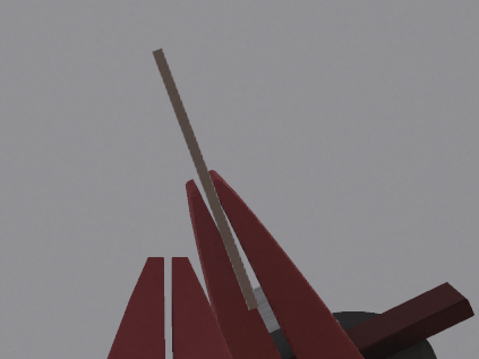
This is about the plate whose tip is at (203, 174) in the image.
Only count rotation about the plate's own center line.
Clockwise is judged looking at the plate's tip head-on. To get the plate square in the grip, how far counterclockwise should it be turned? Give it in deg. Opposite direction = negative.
6
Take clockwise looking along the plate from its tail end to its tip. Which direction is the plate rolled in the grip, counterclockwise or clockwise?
counterclockwise
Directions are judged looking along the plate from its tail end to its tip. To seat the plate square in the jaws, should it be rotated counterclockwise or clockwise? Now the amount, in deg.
6° clockwise
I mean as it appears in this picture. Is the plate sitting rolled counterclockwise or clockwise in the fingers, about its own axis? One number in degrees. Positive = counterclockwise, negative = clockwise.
-6
